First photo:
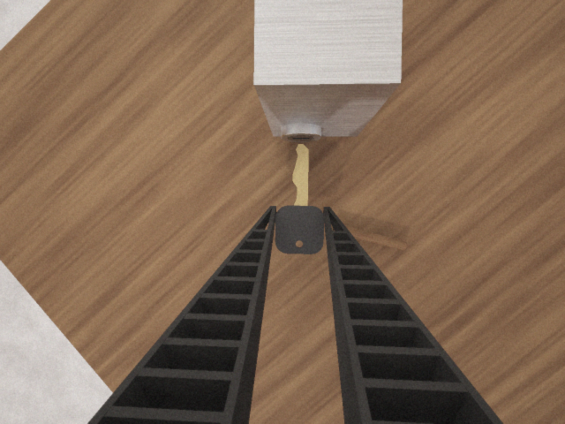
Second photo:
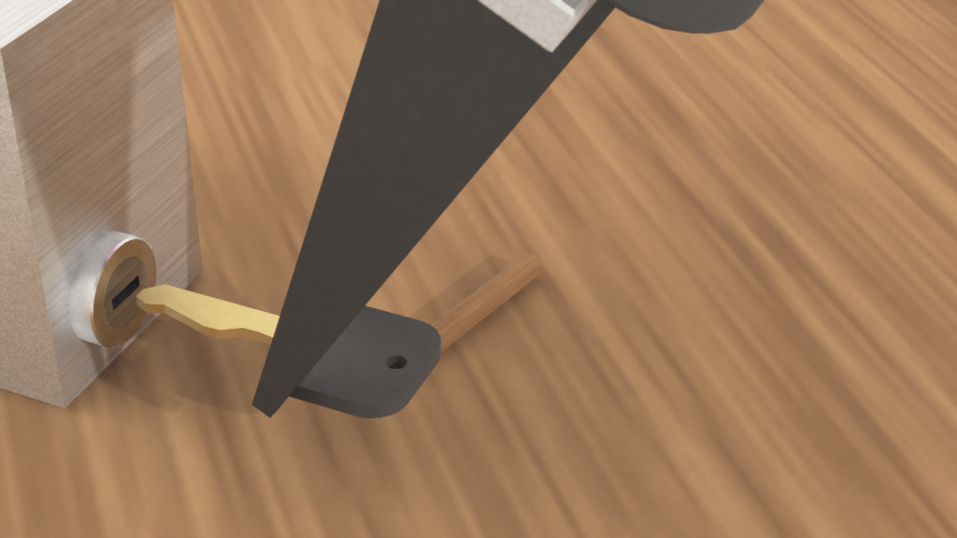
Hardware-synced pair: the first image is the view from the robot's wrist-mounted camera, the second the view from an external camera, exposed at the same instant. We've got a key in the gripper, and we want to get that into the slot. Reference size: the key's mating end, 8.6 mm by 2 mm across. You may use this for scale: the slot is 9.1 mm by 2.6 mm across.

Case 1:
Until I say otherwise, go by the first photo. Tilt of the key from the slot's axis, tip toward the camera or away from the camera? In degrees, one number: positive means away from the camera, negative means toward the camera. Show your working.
If it were straight, the key would be seen about 78° from end-on
It's seen about 78° from end-on
Its back end leans 78 - 78 = 0°
=> 0
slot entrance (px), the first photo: (300,138)
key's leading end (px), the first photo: (300,144)
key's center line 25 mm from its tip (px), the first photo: (300,190)
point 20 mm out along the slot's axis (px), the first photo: (300,175)
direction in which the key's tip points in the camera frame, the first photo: [0.01, -1.00, -0.02]
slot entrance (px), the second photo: (125,292)
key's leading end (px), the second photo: (140,296)
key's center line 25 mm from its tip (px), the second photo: (254,328)
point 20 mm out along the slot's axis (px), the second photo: (216,318)
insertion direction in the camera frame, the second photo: [-0.92, -0.23, 0.32]
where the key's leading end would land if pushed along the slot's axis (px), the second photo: (125,292)
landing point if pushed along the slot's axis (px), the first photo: (300,138)
